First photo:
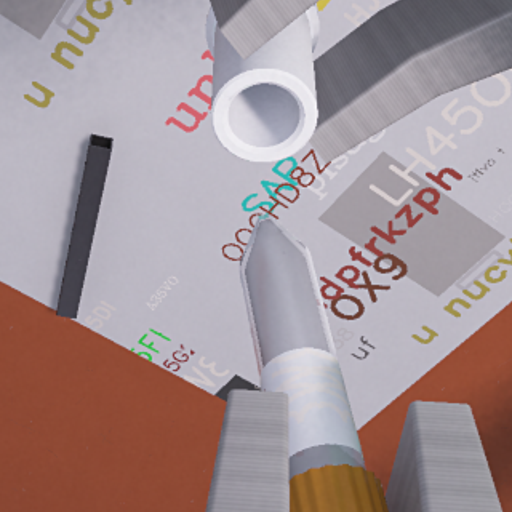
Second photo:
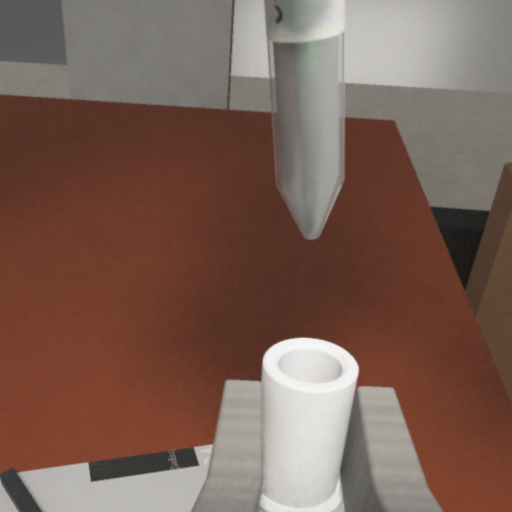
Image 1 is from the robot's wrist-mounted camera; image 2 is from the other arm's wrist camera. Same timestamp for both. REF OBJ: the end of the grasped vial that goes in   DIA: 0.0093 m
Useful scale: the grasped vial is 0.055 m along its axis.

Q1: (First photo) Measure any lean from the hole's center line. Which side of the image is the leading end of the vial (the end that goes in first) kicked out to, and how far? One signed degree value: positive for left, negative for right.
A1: 8°

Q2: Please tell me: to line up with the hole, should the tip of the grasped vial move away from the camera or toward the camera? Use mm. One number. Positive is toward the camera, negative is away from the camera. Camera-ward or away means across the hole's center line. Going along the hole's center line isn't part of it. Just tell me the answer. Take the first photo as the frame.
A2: +2.6

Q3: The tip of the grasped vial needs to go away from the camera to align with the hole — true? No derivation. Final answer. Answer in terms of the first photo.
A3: No

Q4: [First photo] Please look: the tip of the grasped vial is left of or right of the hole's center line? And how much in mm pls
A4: Left, 0.1 mm

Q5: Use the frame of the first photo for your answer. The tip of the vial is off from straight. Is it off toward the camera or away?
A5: toward

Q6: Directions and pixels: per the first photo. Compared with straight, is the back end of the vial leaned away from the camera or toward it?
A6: Away from the camera
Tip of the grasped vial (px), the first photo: (265, 221)
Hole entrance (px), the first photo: (263, 118)
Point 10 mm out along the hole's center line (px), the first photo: (264, 157)
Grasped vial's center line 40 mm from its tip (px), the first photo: (319, 464)
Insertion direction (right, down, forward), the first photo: [0.05, -0.71, 0.70]
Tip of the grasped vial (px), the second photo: (311, 235)
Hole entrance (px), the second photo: (310, 362)
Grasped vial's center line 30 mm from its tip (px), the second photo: (304, 7)
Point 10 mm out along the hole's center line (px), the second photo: (318, 308)
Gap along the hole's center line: 21.1 mm
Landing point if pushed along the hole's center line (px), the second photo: (296, 356)
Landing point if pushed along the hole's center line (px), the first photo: (263, 134)

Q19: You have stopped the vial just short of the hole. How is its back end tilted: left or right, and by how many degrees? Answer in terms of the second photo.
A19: Left, 8°
